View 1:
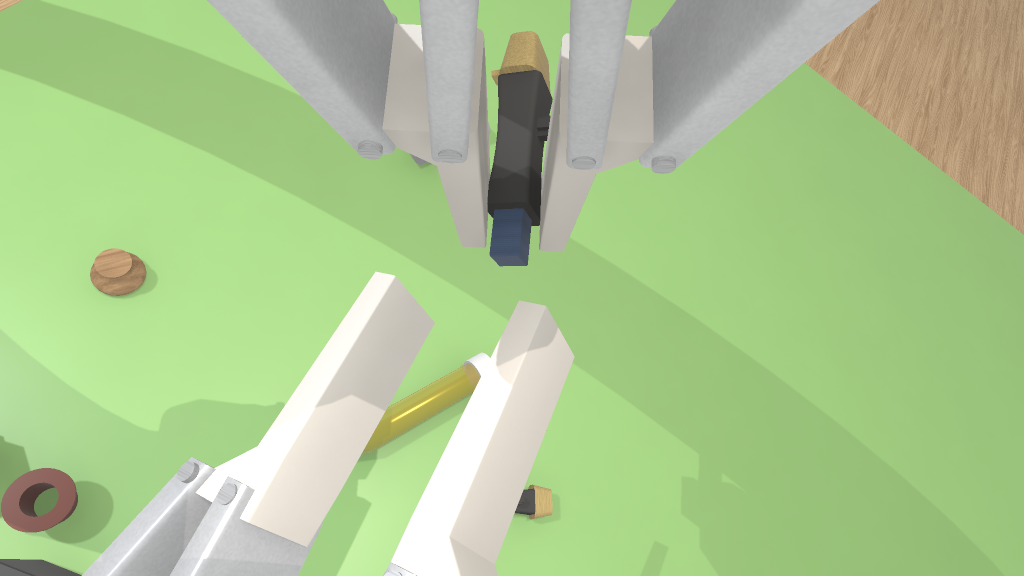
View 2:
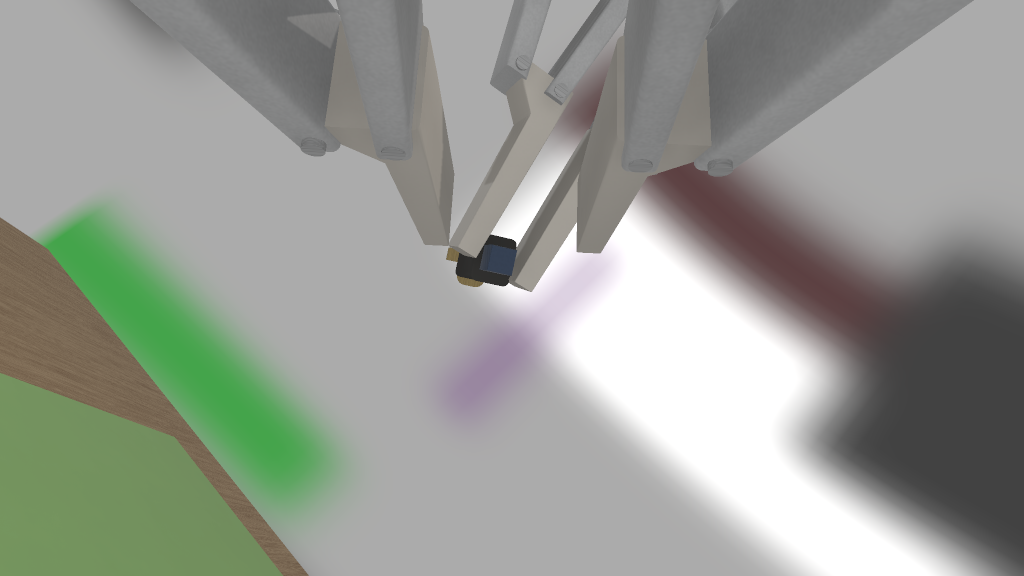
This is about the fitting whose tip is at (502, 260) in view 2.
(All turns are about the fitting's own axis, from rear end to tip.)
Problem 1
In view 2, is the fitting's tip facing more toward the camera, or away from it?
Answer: Toward
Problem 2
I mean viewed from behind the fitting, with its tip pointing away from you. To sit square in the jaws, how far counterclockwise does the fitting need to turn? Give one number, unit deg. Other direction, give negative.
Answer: +19
